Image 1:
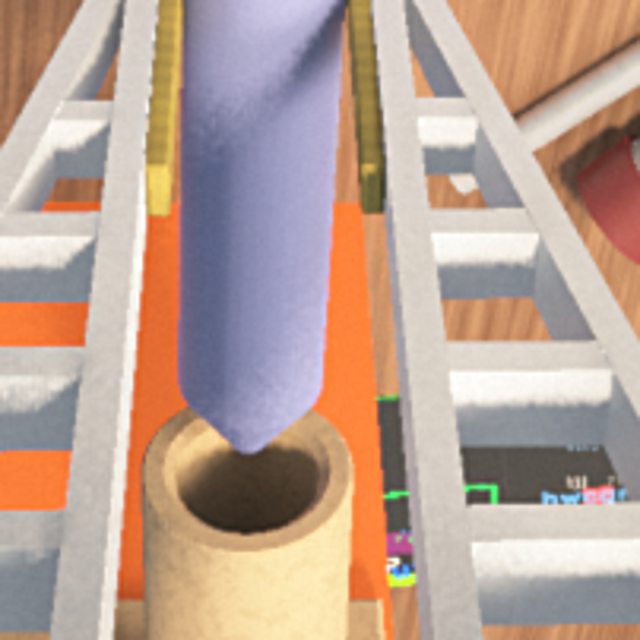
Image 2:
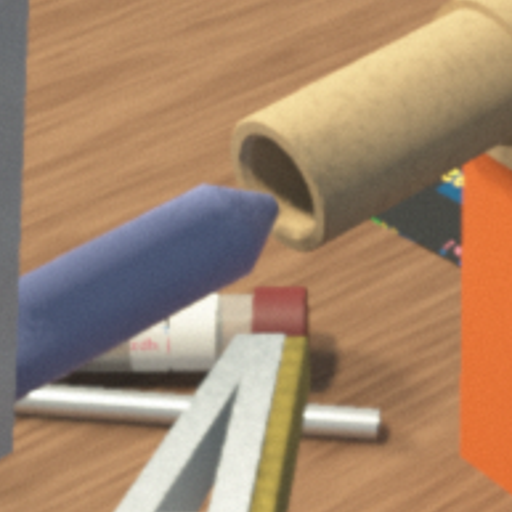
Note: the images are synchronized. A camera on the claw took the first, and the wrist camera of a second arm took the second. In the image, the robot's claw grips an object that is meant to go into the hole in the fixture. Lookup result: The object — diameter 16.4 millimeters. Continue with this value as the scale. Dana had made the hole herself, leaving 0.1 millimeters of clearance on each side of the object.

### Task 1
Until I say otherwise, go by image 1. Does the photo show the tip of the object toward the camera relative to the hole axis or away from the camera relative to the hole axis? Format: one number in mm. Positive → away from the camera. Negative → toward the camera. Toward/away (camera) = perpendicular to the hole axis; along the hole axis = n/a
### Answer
3.3
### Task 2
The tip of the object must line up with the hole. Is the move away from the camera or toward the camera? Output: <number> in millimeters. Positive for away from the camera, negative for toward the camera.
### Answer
-3.3
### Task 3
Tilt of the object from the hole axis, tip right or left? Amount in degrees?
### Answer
Left, 1°
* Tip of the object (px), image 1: [247, 439]
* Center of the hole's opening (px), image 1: [247, 468]
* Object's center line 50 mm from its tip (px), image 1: [261, 87]
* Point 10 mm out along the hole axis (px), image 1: [247, 403]
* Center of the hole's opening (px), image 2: [276, 186]
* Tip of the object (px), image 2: [272, 205]
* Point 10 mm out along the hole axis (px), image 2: [227, 213]
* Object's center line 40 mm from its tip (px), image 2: [63, 315]
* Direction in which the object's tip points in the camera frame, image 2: [0.70, -0.41, 0.58]
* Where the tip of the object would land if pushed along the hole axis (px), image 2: [277, 202]
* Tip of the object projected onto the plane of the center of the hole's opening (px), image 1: [247, 446]
